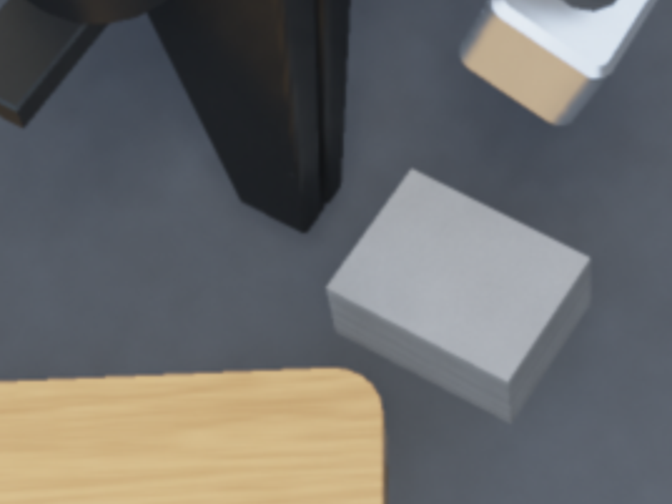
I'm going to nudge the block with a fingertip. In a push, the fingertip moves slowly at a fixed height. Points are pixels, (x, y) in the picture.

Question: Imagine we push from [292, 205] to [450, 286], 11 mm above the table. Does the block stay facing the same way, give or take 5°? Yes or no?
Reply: Yes
